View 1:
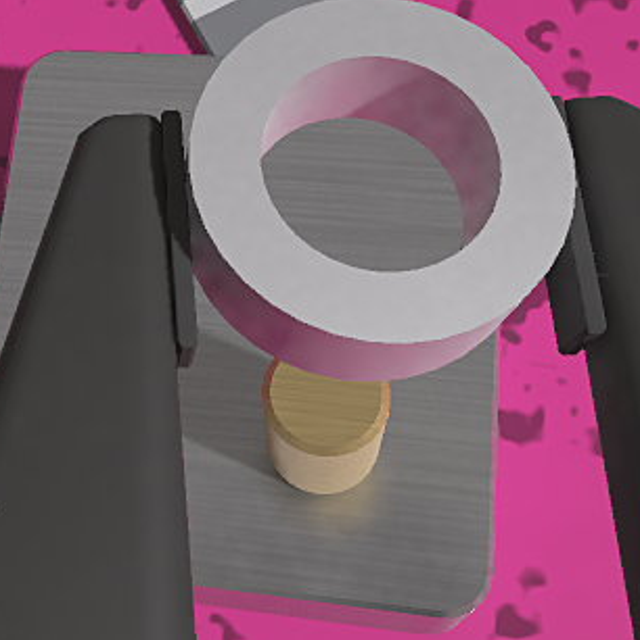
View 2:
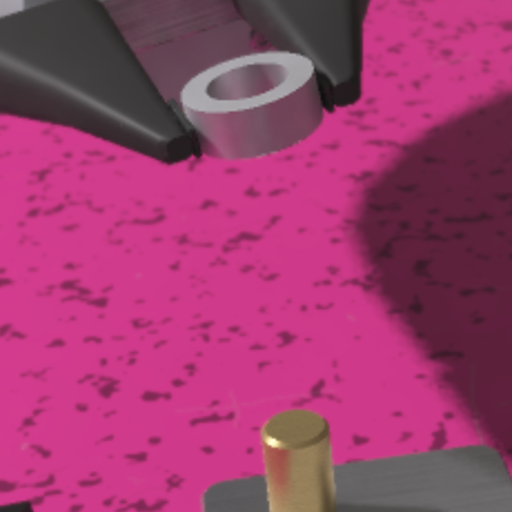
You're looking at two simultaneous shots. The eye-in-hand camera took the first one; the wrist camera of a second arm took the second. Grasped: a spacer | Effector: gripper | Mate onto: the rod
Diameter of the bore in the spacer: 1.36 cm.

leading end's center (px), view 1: [353, 214]
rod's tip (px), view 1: [325, 392]
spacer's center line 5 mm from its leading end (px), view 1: [368, 183]
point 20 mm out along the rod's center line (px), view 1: [330, 336]
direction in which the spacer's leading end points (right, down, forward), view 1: [0.05, 0.38, 0.92]
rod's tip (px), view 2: [294, 425]
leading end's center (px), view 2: [259, 128]
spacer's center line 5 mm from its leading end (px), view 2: [251, 100]
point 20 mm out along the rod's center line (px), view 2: [285, 332]
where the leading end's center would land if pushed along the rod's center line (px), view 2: [288, 418]
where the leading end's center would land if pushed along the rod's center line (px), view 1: [331, 421]
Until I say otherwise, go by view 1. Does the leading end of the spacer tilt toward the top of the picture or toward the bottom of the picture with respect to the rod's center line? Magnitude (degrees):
down, 0.1°
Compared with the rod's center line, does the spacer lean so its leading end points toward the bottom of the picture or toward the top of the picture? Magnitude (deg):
down, 0.1°
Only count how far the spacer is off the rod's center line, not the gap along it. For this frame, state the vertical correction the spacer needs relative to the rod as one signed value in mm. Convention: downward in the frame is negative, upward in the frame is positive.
+3.0 mm
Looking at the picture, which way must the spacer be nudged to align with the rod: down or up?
Up
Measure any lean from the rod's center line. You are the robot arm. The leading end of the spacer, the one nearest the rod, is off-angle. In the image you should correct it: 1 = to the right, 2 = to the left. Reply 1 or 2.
1
